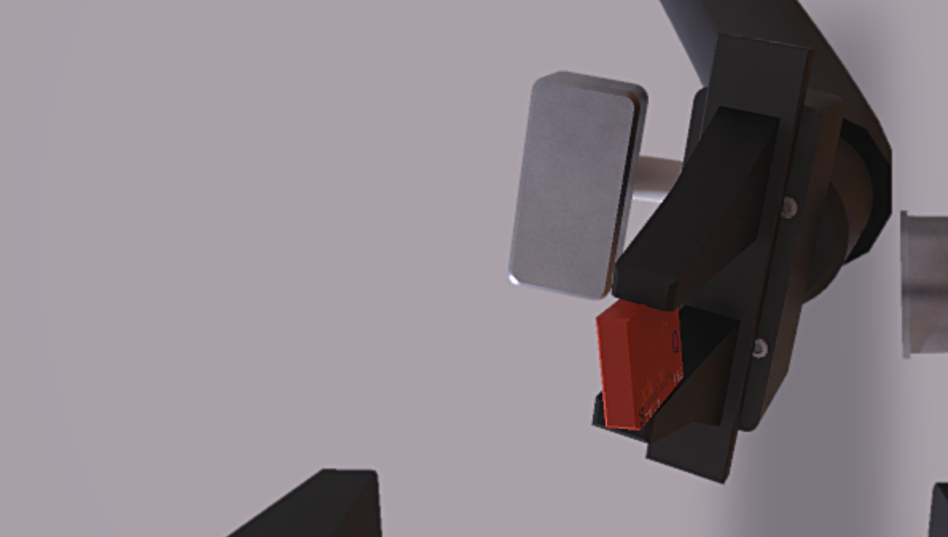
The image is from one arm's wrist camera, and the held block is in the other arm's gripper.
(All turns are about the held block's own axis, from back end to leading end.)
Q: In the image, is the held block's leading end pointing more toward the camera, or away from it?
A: toward

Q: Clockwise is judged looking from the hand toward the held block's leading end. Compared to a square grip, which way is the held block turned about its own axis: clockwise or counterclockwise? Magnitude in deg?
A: 14 deg clockwise

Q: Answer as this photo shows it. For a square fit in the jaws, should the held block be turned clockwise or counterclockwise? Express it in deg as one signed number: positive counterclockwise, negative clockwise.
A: -14
